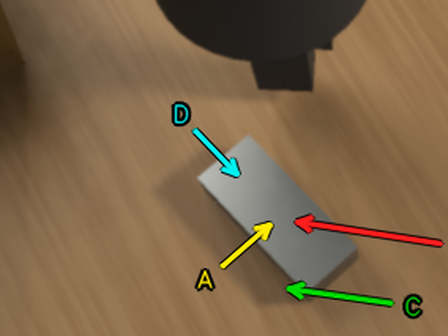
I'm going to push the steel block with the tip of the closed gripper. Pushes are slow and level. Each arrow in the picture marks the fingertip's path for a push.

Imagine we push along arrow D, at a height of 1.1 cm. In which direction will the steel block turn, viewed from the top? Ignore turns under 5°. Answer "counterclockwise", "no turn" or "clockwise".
no turn
